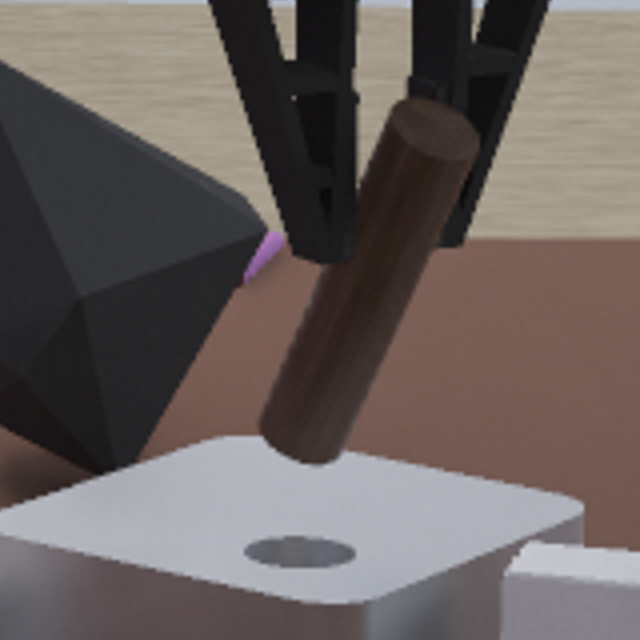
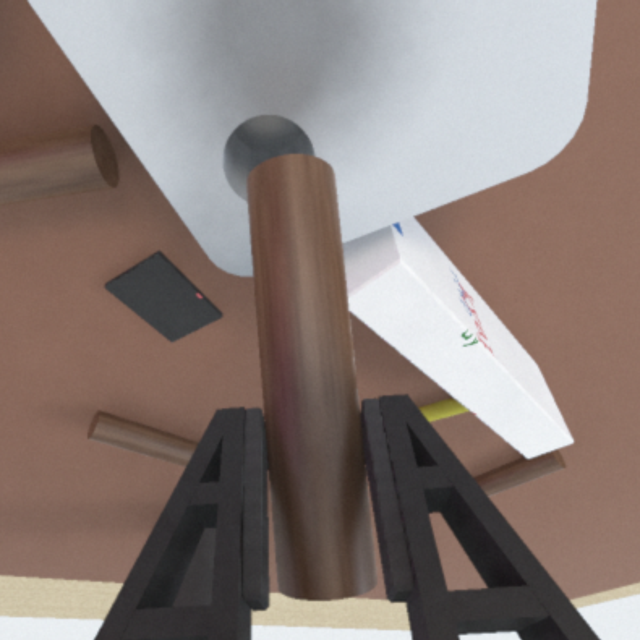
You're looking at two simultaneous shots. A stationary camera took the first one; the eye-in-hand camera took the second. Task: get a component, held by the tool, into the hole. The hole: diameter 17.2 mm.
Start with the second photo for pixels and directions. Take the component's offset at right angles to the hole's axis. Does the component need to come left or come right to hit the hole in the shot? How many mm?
Left, 3 mm
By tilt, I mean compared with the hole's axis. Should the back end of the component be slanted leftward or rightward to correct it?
It should be slanted leftward.
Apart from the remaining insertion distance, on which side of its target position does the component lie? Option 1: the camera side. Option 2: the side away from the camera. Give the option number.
1
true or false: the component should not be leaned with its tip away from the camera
false
